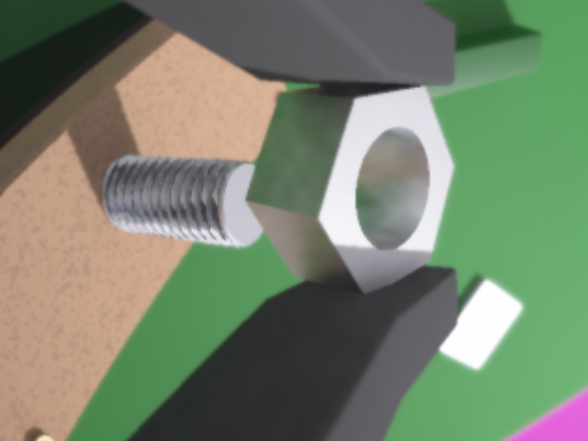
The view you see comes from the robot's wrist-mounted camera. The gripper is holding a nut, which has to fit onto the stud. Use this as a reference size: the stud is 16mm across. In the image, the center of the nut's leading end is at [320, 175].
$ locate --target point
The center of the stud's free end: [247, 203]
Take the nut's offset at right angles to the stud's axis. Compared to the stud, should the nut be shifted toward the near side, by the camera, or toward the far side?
Toward the far side, 15.7 mm.

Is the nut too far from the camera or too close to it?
Too close to the camera, by 15.7 mm.

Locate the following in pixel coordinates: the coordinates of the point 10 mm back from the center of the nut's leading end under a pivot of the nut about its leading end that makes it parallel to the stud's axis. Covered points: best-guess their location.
[383, 178]

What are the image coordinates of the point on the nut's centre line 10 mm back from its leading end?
[374, 185]

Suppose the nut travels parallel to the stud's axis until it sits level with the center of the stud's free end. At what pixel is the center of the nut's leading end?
[194, 169]

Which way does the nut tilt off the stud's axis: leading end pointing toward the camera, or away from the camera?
Away

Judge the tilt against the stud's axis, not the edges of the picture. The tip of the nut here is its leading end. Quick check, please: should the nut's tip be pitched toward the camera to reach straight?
Yes

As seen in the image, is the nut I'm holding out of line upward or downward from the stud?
upward

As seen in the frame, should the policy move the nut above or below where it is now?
Below

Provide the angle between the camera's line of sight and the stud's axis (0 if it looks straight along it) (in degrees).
54 degrees

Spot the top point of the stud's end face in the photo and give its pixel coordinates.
[249, 163]
